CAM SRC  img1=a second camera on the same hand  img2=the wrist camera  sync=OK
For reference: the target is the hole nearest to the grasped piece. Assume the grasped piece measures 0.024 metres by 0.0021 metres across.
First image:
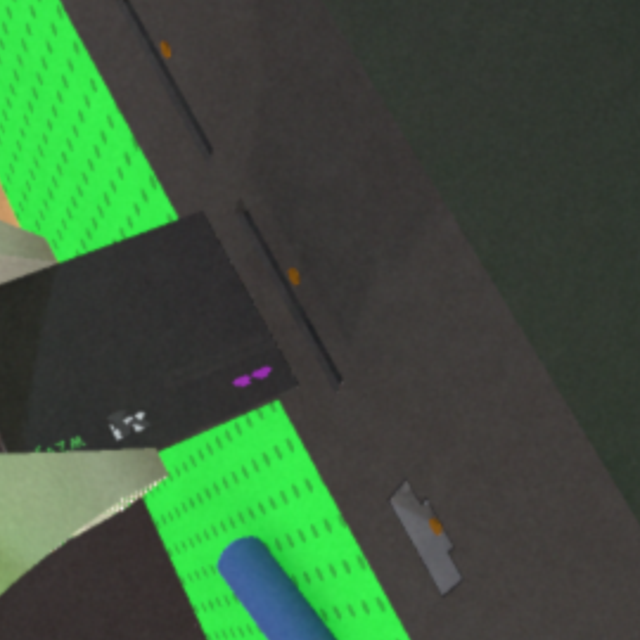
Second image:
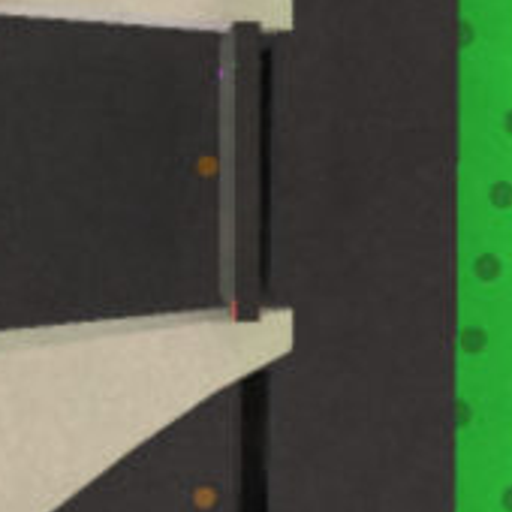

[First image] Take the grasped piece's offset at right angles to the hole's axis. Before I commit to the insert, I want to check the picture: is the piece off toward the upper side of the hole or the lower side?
It's off toward the upper side in the picture.
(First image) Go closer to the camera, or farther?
Farther.
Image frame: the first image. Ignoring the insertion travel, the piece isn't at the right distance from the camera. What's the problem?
It's too close to the camera.
